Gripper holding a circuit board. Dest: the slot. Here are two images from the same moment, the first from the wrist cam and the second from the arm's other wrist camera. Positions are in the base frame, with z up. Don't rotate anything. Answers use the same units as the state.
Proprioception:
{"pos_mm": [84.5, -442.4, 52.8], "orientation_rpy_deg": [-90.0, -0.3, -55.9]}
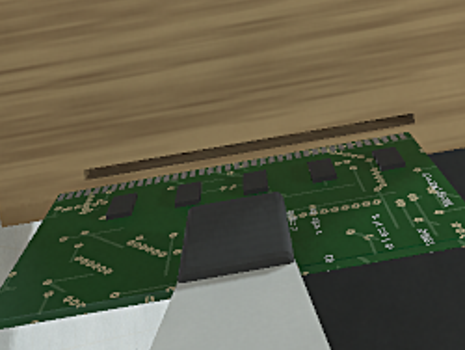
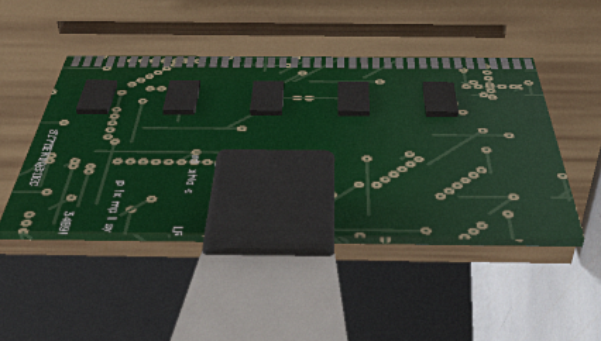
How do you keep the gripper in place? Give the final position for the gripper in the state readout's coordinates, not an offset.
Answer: [84.5, -442.4, 52.8]
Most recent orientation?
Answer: [-90.0, -0.3, -55.9]
